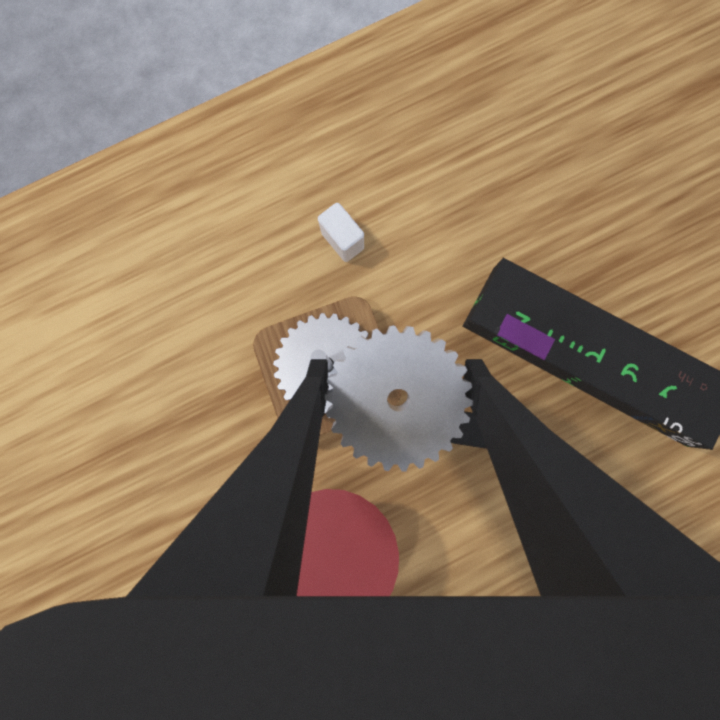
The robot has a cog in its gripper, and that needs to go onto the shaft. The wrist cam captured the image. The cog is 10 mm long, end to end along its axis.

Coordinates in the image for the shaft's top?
[318, 357]

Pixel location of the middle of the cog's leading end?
[396, 395]

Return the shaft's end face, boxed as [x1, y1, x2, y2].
[310, 349, 326, 365]

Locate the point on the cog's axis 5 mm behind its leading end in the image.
[397, 397]

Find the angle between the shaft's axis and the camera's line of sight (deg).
9

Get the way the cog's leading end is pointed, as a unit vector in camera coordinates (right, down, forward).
[0.01, -0.10, 0.99]

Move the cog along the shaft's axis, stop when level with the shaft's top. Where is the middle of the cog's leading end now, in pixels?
[394, 396]

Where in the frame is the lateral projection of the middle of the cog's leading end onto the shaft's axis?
[313, 352]

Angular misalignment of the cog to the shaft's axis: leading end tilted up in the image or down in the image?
Up

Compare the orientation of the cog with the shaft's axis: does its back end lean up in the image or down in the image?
Down

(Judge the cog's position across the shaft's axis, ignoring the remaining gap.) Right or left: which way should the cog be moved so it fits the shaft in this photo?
left

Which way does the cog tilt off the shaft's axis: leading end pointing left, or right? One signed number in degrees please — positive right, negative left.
0

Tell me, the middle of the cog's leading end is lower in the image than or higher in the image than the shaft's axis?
Lower

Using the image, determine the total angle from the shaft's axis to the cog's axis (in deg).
12
